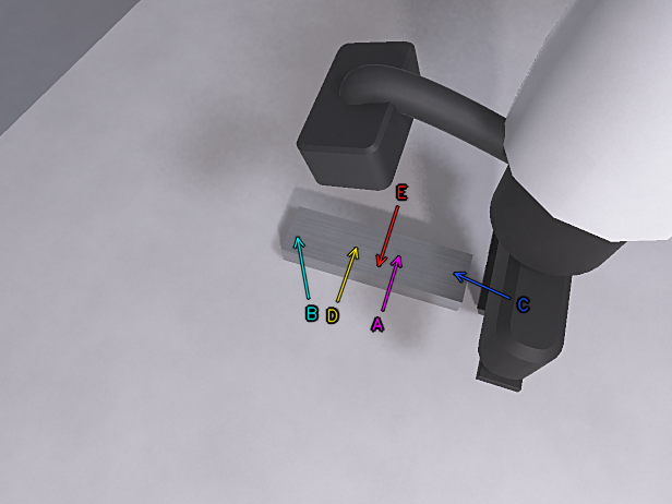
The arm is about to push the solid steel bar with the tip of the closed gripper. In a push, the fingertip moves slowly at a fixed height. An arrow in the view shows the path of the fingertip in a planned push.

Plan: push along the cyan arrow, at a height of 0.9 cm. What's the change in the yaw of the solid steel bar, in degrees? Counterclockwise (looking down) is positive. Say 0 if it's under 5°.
-18

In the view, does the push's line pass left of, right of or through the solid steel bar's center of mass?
Left of it

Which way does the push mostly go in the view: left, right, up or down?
up

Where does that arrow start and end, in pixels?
From (308, 298) to (297, 238)
